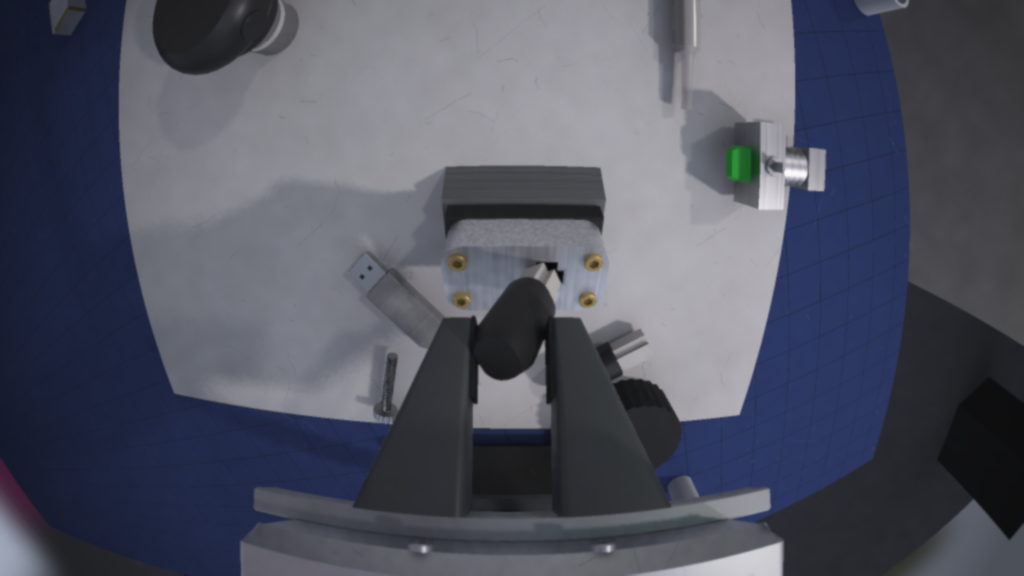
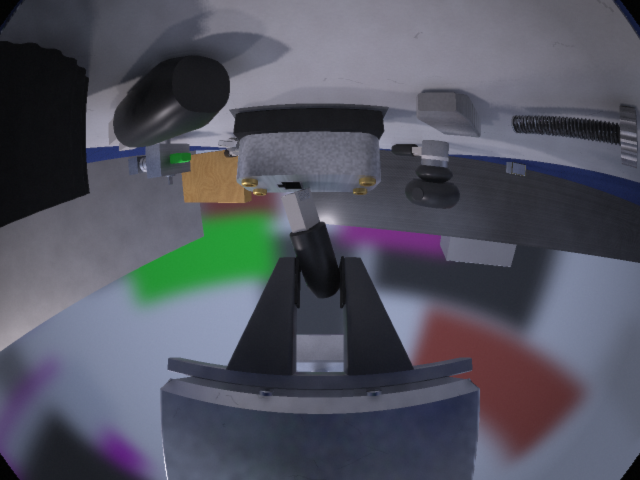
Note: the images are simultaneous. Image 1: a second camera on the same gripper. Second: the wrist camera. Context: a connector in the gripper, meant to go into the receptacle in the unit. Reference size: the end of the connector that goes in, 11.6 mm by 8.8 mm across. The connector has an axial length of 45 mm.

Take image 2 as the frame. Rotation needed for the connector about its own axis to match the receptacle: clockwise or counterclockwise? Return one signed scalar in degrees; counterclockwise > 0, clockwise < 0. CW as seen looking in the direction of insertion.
-30
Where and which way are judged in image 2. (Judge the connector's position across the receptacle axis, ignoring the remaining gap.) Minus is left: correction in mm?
-1.4 mm
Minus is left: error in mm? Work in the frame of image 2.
1.4 mm
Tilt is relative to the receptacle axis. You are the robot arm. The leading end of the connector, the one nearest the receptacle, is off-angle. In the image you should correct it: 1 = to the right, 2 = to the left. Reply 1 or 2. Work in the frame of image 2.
1
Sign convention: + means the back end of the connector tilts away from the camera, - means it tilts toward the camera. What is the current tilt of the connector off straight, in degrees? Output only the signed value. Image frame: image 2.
+14
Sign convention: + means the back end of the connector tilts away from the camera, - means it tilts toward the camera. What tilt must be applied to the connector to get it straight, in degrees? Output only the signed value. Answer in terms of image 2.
-14
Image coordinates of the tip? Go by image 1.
(542, 281)
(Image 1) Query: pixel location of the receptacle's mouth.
(546, 276)
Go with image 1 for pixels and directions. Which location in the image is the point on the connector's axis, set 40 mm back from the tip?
(503, 348)
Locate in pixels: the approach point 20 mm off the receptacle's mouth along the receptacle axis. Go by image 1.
(550, 320)
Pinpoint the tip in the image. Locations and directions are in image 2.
(295, 191)
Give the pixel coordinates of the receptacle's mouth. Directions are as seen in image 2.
(292, 185)
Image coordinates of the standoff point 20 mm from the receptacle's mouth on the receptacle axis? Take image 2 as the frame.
(291, 236)
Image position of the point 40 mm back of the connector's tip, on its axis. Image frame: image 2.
(324, 282)
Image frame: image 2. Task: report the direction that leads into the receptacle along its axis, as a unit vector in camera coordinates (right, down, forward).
[0.00, -1.00, 0.02]
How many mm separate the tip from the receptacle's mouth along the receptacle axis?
2.6 mm
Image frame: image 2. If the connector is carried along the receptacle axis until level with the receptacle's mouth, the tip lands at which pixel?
(295, 185)
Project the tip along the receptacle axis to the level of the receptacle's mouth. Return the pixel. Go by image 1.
(541, 276)
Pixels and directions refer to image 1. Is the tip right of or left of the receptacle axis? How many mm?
Left, 1.4 mm
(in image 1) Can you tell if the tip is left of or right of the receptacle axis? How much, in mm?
Left, 1.4 mm
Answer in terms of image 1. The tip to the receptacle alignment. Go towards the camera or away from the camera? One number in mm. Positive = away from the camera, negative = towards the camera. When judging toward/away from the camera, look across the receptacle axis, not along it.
0.2
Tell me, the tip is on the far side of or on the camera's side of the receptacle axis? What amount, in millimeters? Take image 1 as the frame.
Camera's side, 0.2 mm
